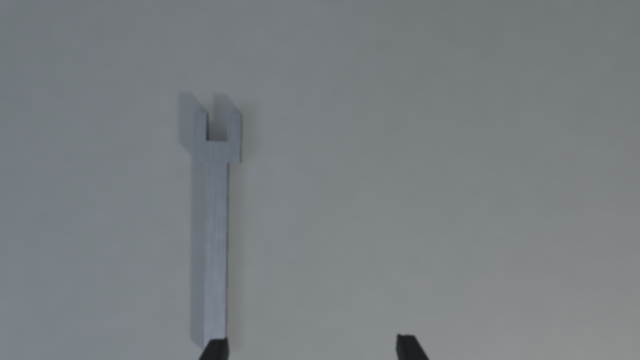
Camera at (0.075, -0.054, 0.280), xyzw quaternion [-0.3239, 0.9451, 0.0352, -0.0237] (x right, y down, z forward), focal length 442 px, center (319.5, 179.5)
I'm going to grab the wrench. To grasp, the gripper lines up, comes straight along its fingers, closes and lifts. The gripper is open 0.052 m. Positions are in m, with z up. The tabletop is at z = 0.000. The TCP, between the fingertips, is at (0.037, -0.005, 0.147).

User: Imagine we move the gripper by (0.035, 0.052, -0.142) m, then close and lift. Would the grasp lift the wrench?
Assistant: Yes.
